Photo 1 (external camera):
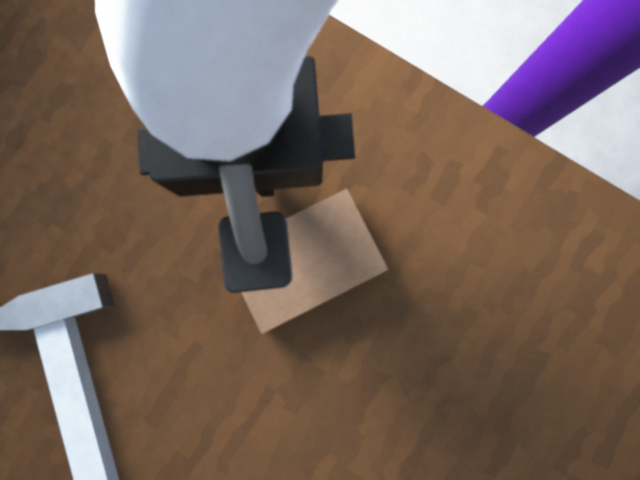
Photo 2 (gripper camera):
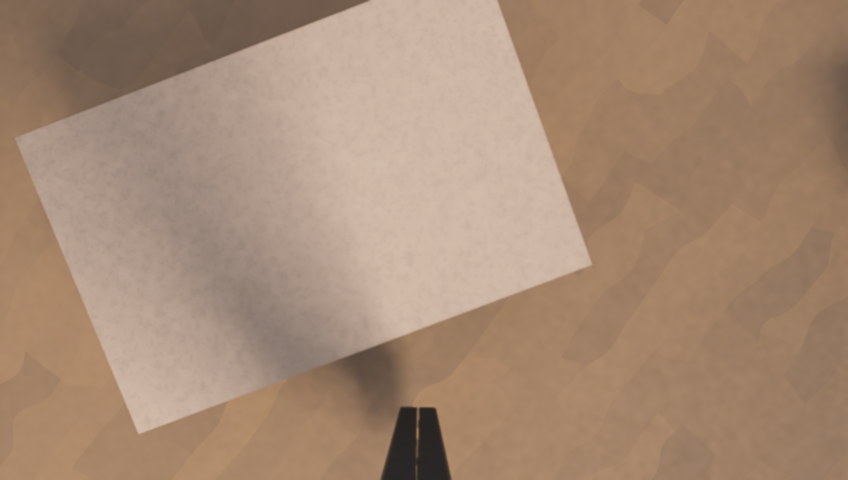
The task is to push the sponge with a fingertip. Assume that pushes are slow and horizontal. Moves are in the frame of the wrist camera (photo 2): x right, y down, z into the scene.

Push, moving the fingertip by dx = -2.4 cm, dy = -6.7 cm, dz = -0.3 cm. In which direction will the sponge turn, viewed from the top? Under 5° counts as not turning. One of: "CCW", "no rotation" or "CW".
no rotation

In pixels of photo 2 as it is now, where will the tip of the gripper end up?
(317, 182)
